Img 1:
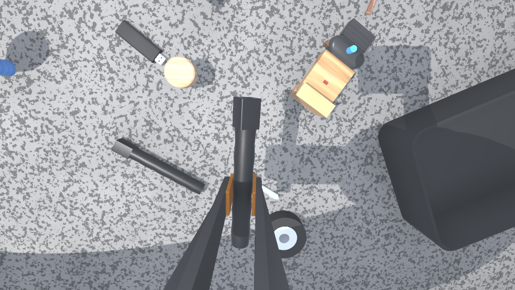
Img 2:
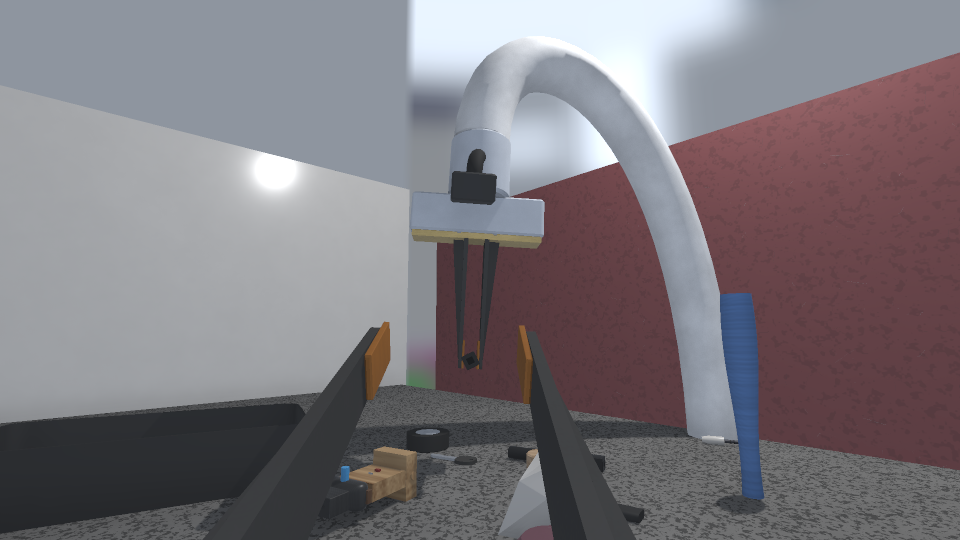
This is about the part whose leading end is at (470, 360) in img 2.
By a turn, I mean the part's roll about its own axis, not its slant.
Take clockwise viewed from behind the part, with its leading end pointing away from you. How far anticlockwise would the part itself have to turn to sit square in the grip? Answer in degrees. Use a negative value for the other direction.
30
